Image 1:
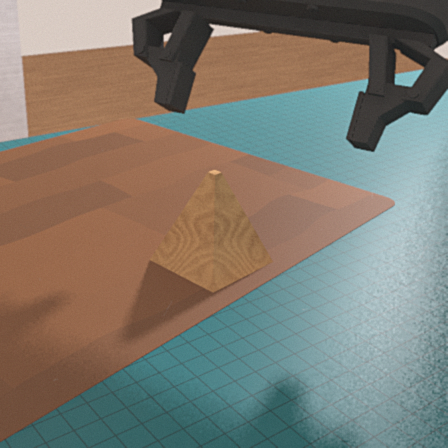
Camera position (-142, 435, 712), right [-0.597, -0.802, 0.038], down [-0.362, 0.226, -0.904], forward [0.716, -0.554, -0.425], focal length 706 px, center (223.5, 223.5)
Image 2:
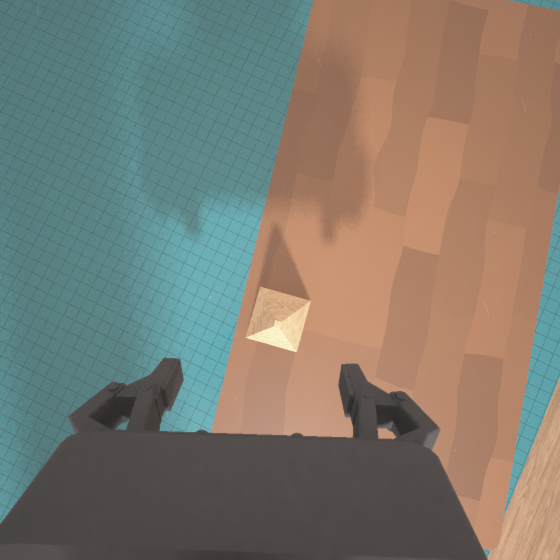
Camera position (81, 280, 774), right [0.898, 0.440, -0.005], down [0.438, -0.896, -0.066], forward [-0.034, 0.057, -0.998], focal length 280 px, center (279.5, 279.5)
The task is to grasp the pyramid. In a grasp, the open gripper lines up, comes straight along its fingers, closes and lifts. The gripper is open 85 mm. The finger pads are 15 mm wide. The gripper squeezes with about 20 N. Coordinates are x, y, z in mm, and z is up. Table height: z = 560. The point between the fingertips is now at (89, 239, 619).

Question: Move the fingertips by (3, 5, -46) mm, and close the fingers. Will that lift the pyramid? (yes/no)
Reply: no
